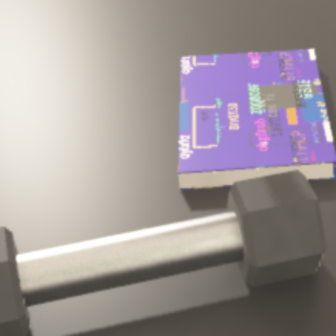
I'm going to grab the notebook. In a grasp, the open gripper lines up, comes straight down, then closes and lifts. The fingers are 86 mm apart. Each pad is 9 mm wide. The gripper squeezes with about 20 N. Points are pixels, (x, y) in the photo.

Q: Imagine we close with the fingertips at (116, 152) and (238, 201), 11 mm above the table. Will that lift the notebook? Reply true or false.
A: false
